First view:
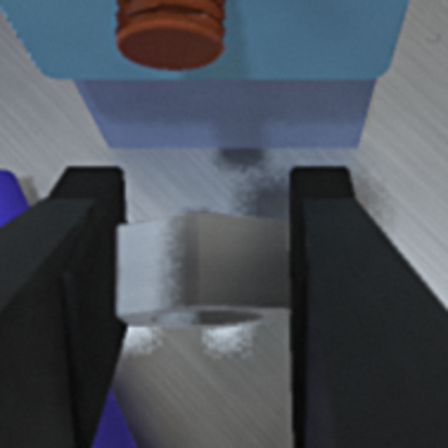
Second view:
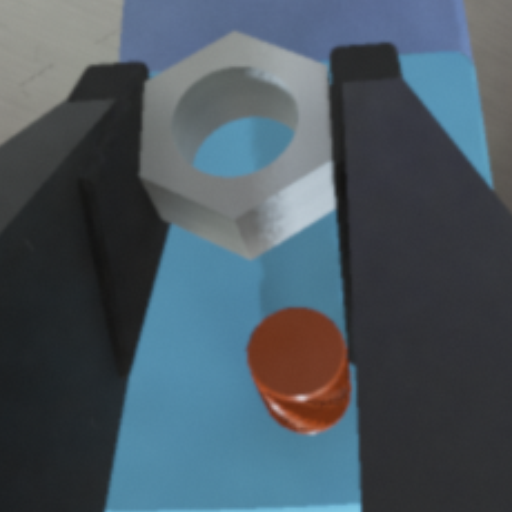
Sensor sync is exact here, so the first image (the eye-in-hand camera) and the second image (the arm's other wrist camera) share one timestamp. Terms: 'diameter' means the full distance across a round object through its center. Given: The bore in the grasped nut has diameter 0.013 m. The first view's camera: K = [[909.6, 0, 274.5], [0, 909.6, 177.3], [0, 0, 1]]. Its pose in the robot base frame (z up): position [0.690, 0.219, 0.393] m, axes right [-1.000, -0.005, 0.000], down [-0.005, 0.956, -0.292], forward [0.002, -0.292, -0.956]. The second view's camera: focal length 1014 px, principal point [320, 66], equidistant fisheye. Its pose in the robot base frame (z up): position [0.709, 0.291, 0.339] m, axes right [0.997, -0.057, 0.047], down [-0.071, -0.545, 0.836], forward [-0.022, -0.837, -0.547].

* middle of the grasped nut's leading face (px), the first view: [205, 232]
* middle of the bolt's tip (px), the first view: [169, 50]
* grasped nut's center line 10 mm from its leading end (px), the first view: [207, 316]
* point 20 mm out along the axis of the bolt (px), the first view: [163, 232]
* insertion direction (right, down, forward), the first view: [0.00, -0.96, 0.29]
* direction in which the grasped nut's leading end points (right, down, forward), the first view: [-0.04, -0.96, 0.27]
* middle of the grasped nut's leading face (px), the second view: [250, 168]
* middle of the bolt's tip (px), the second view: [296, 351]
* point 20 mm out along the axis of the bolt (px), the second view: [278, 293]
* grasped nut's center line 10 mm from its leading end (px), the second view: [234, 120]
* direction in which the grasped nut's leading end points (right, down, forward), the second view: [0.10, 0.56, 0.82]
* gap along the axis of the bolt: 16.1 mm
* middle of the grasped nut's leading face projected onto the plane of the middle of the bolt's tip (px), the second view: [266, 227]
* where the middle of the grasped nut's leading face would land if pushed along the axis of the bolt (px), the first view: [208, 105]
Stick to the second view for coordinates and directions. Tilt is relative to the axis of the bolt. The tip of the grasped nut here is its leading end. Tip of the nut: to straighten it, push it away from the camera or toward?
Away
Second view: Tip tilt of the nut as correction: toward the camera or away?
As correction, the tip should be tilted 2° away from the camera.
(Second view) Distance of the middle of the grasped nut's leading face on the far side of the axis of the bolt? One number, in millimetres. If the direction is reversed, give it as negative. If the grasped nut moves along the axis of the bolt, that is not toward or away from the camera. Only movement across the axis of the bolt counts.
16.4
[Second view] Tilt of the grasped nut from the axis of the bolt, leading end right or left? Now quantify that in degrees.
2° right
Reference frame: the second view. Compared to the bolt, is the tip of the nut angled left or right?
Right.
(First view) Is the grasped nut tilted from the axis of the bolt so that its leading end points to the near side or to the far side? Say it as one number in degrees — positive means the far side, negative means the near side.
-1
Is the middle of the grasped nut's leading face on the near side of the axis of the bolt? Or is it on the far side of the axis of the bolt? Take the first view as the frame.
far side
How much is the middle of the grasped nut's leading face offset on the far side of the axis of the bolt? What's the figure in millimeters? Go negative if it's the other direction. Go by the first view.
15.8
